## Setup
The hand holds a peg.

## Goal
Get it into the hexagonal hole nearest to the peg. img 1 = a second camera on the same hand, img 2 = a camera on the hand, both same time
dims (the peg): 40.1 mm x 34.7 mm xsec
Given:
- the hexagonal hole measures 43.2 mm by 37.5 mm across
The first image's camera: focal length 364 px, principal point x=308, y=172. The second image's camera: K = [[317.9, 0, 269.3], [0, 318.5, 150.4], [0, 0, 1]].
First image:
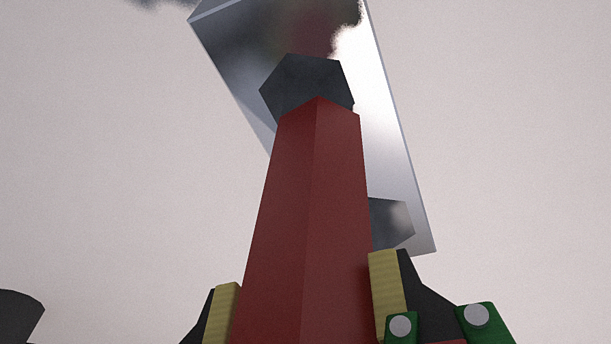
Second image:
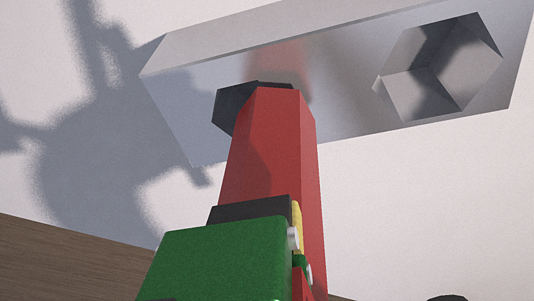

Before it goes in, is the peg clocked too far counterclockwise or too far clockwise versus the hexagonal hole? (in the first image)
clockwise
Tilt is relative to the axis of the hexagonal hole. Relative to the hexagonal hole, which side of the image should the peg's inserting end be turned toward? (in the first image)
Left
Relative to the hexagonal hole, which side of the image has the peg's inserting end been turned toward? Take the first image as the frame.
Right
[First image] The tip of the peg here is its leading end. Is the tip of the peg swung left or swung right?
It's swung right.
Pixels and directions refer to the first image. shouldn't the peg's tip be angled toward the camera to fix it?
yes
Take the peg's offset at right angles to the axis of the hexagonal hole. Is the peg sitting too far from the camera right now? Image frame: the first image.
Yes
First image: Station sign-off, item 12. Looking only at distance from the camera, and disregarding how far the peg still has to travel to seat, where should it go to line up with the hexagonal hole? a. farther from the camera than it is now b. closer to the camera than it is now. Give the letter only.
b
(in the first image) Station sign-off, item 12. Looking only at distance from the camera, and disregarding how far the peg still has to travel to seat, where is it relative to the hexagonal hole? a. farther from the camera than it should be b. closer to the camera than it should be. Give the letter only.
a
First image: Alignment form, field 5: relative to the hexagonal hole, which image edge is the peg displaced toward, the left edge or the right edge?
Right edge
